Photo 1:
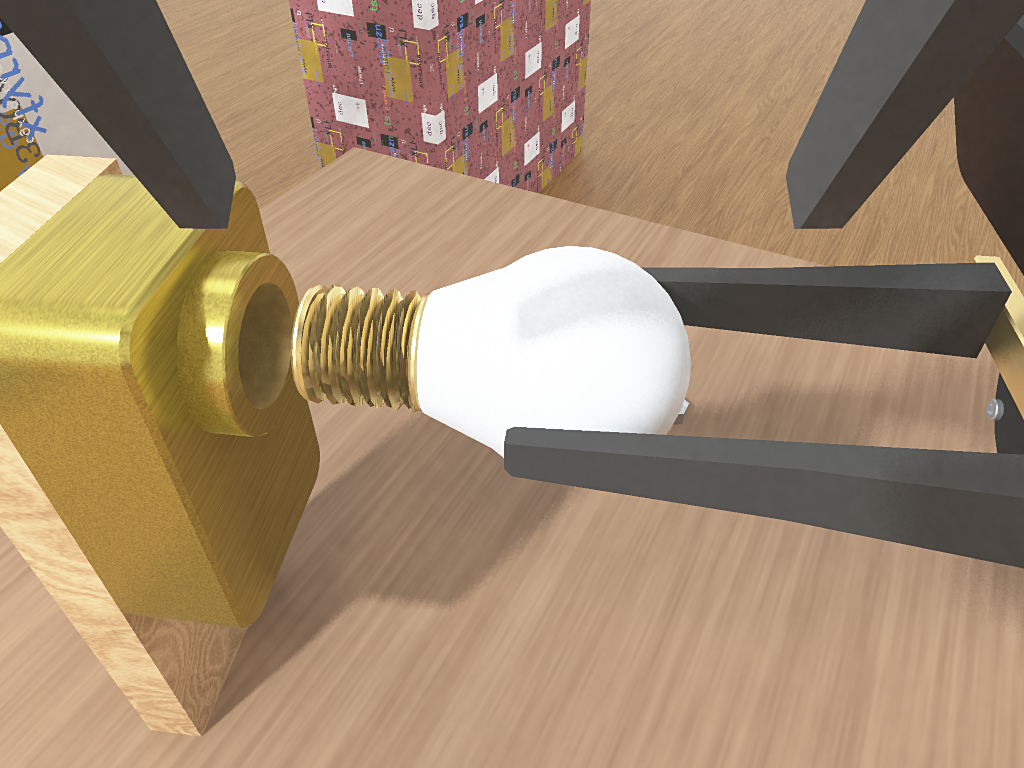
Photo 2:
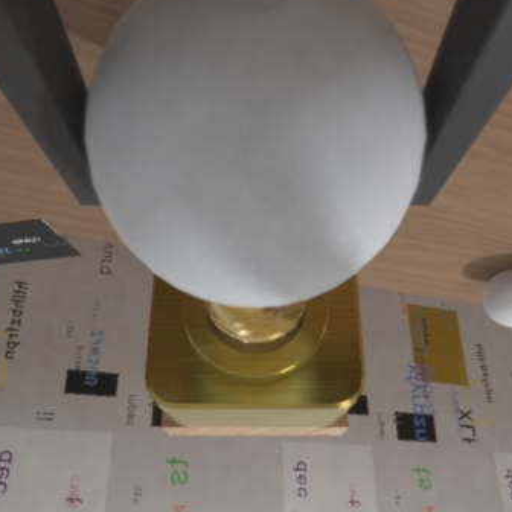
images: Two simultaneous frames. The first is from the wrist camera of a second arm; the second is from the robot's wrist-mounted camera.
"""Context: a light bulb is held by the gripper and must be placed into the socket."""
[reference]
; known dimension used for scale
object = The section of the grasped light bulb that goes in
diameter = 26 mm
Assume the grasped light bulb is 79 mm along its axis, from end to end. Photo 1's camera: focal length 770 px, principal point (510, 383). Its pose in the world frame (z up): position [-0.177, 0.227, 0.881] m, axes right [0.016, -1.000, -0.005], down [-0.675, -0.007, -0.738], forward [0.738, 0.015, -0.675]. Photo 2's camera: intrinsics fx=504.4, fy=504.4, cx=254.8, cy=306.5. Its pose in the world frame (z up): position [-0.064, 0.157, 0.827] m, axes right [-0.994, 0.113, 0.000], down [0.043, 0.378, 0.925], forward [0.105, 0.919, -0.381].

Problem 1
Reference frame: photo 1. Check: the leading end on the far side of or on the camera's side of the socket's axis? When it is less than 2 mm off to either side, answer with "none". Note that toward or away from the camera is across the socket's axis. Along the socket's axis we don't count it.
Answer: none

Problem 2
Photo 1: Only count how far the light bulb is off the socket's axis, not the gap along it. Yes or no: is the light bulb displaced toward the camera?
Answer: Yes

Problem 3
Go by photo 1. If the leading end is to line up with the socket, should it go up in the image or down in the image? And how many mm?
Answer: down, 1.5 mm

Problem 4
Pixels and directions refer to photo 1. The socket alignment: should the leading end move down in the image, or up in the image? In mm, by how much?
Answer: down, 1.5 mm
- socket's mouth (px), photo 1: (267, 345)
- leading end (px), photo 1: (312, 342)
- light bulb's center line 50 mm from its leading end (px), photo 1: (544, 361)
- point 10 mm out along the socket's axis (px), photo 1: (311, 349)
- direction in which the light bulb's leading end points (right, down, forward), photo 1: [-0.99, -0.08, 0.10]
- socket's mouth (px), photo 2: (255, 305)
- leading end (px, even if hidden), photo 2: (255, 296)
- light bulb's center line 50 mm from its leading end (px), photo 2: (255, 170)
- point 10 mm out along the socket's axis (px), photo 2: (255, 290)
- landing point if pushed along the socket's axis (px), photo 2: (255, 311)
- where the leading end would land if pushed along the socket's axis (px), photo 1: (265, 338)
